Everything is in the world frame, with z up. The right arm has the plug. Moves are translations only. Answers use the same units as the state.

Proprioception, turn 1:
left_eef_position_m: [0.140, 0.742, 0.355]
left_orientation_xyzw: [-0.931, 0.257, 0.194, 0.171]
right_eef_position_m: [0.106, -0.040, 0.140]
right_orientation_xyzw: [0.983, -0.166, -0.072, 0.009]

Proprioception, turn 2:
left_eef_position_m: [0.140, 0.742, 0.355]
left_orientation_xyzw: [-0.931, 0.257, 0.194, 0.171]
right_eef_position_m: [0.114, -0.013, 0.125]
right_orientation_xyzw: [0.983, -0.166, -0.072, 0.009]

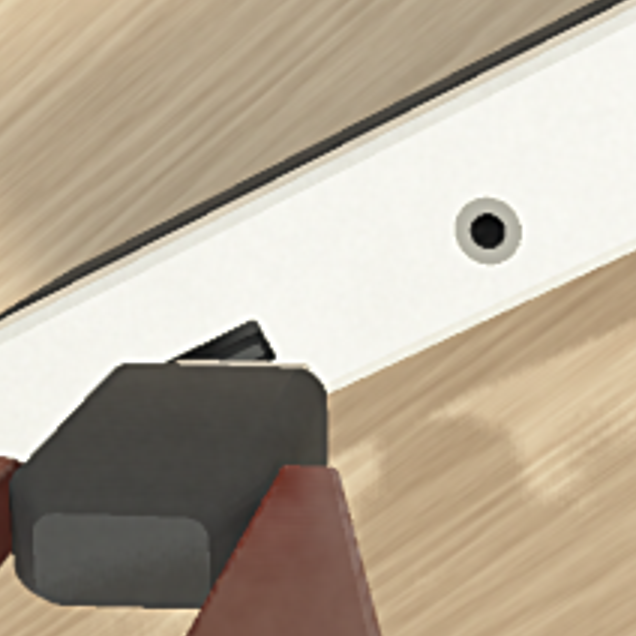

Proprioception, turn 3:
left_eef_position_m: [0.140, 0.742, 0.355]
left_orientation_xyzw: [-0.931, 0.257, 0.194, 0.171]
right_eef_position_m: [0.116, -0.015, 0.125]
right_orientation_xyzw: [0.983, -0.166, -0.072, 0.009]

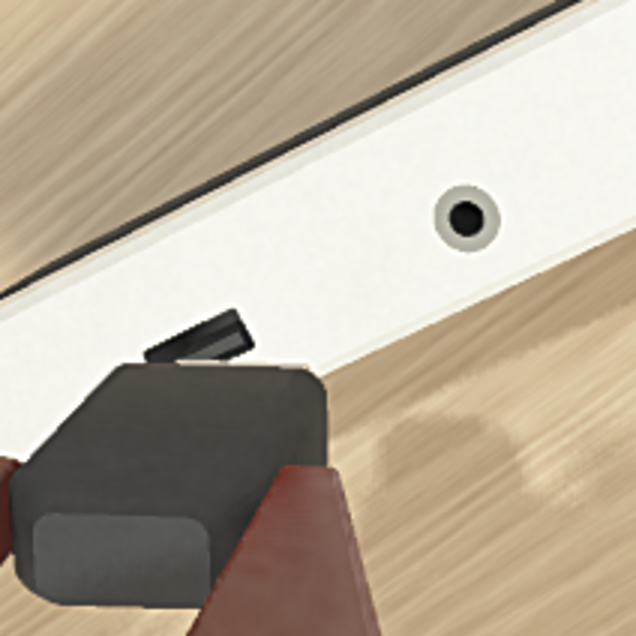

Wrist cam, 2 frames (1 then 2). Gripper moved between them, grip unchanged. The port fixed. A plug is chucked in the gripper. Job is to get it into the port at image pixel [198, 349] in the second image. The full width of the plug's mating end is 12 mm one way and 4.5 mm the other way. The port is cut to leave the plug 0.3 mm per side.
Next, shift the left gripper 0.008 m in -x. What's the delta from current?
[-0.008, 0.000, 0.000]
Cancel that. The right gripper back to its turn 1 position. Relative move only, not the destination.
[-0.010, -0.025, 0.015]
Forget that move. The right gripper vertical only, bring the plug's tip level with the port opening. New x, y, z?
[0.116, -0.015, 0.087]
